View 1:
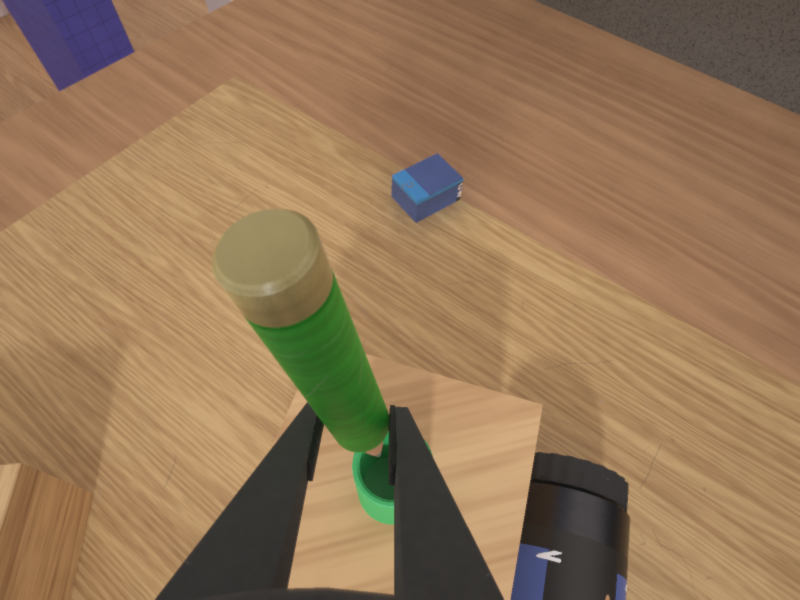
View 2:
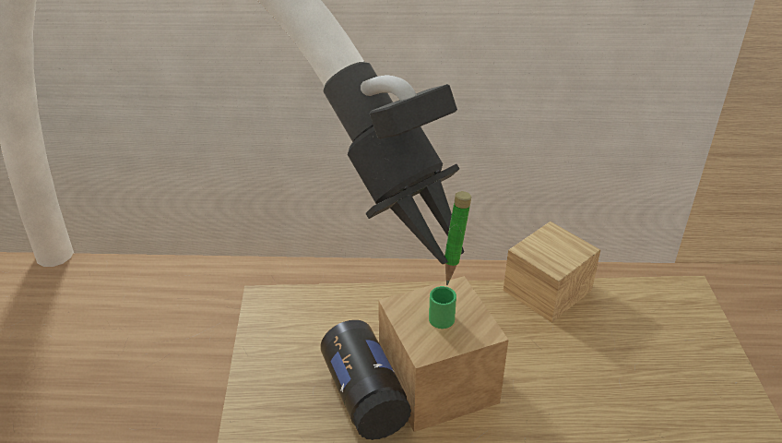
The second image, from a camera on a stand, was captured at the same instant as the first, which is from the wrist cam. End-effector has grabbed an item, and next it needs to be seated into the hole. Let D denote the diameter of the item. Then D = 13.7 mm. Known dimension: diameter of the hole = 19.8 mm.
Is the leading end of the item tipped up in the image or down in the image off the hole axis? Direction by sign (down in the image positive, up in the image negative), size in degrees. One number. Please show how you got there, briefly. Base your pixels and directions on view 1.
Leading end at (378, 454)
50 mm back along its center line: (339, 384)
If it were straight, that would be at (373, 384)
The difference has a component of 0.5 px up in the image
At about 4.82 px/mm, that's 0.5 / 4.82 = 0.1 mm
Its upper end leans asin(0.1 / 50) = 0° that way
Answer: 0
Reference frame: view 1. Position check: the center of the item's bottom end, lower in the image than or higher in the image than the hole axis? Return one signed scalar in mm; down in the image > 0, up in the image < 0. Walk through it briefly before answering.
Leading end at (378, 454), hole at (393, 464)
Gap along the axis ≈ 9.9 mm
Pushed straight in, it lands at (378, 463)
Its miss has a component of 0.3 px up in the image
Scale that way ≈ 3.47 px/mm
Offset = 0.3 / 3.47 = 0.1 mm
Answer: -0.1
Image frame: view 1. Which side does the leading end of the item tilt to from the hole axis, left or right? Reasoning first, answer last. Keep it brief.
Leading end at (378, 454)
50 mm back along its center line: (339, 384)
If it were straight, that would be at (373, 384)
The difference has a component of 33.9 px left
At about 5.14 px/mm, that's 33.9 / 5.14 = 6.6 mm
Its upper end leans asin(6.6 / 50) = 8° that way, so its leading end points right
Answer: Right
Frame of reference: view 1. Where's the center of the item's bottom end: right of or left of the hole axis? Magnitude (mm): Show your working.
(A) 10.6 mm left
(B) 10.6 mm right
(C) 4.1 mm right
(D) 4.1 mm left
Leading end at (378, 454), hole at (393, 464)
Gap along the axis ≈ 9.9 mm
Pushed straight in, it lands at (378, 463)
Its miss has a component of 14.1 px left
Scale that way ≈ 3.41 px/mm
Offset = 14.1 / 3.41 = 4.1 mm
Answer: D
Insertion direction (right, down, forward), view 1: [-0.02, 0.53, 0.85]
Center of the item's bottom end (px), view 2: (447, 285)
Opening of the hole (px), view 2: (443, 295)
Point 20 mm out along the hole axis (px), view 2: (444, 278)
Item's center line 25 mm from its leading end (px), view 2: (451, 262)
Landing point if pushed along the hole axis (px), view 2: (446, 293)
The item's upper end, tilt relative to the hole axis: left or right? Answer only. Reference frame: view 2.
Right
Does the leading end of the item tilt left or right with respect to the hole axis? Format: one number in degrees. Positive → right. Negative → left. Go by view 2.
-6
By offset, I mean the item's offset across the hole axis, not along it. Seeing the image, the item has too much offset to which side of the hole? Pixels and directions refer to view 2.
The right
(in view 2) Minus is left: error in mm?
3.0 mm
